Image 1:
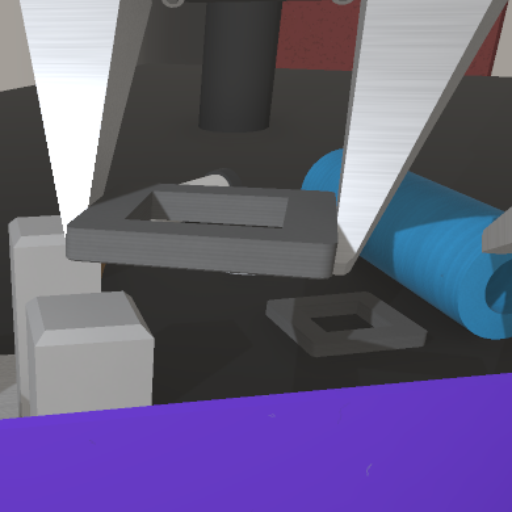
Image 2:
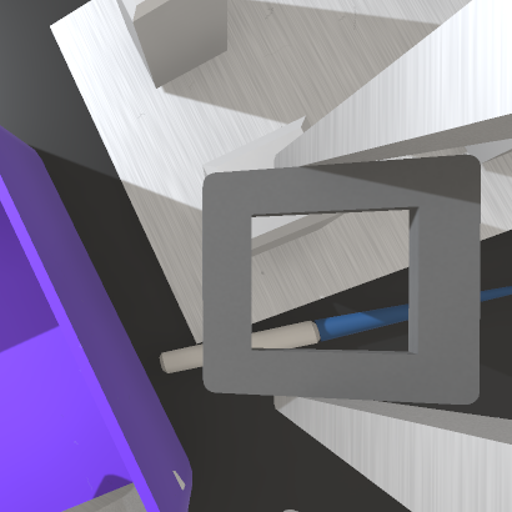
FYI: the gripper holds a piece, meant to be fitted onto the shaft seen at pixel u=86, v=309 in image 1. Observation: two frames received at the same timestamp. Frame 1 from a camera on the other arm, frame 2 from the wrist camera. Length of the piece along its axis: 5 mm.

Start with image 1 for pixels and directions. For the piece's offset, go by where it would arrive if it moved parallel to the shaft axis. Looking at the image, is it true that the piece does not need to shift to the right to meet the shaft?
Yes

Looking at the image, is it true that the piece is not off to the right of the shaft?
No

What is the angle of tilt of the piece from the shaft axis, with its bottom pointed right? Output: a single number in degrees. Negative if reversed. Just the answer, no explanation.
-1

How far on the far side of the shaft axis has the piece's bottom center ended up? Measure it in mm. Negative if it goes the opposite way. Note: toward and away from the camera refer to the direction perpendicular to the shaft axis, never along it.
3.4

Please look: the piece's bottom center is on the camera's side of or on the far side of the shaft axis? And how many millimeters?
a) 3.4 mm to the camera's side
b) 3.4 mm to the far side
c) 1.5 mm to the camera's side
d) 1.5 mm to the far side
b

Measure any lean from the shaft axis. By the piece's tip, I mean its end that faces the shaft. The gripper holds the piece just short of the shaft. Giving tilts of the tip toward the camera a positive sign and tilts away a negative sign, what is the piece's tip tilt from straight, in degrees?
+3°

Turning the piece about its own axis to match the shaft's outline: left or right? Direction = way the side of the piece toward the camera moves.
right
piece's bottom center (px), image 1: (208, 238)
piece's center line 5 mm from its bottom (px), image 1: (210, 209)
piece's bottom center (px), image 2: (325, 281)
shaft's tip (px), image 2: (275, 183)
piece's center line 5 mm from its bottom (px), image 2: (331, 281)
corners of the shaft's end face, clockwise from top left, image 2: (215, 167), (300, 127), (339, 201), (251, 238)
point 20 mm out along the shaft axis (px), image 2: (283, 167)
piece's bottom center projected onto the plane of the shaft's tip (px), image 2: (317, 282)
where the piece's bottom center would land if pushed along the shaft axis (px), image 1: (203, 304)

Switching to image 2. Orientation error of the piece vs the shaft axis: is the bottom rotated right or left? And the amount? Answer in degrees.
3° left

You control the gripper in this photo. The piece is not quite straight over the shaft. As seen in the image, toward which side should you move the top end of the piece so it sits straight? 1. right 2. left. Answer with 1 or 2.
2
